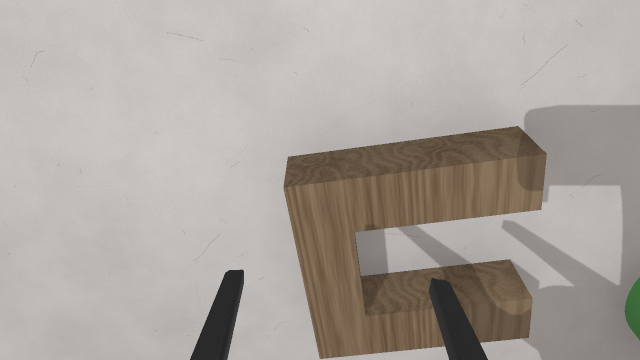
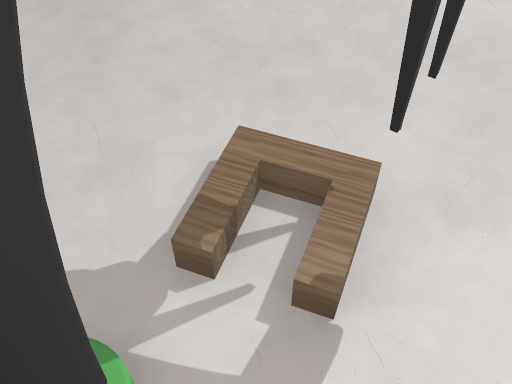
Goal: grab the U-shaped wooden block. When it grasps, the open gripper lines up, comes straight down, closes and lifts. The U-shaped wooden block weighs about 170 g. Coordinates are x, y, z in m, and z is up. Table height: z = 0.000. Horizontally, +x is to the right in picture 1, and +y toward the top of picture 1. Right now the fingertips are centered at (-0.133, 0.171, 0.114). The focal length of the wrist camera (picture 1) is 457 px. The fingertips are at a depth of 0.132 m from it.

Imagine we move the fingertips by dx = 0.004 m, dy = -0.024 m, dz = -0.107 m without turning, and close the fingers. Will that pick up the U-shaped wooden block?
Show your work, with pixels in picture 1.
Open fingertips: (286, 175) and (390, 181)
Their height above the table: 0.007 m
Way in: a finger hits the U-shaped wooden block at (400, 202).
Answer: No

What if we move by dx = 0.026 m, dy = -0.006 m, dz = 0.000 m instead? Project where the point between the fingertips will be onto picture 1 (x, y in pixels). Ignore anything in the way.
(425, 297)

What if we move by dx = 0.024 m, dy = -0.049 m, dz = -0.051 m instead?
(387, 288)

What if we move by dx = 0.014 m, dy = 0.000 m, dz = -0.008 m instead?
(383, 263)

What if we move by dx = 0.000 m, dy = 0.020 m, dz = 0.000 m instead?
(338, 223)

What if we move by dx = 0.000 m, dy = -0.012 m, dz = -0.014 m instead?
(335, 279)

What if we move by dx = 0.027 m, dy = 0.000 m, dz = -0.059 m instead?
(398, 182)

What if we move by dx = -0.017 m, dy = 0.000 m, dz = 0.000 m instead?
(279, 280)
